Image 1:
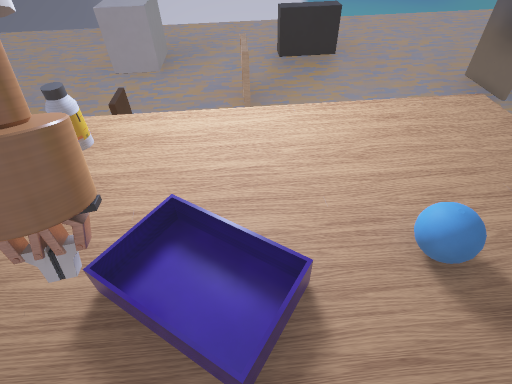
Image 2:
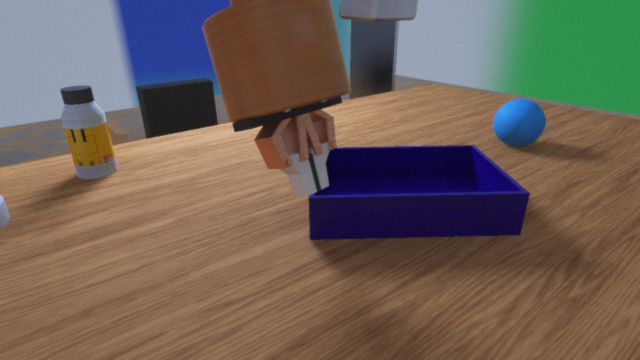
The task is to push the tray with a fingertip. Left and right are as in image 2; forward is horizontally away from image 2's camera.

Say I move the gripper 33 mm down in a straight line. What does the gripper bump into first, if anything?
The tray
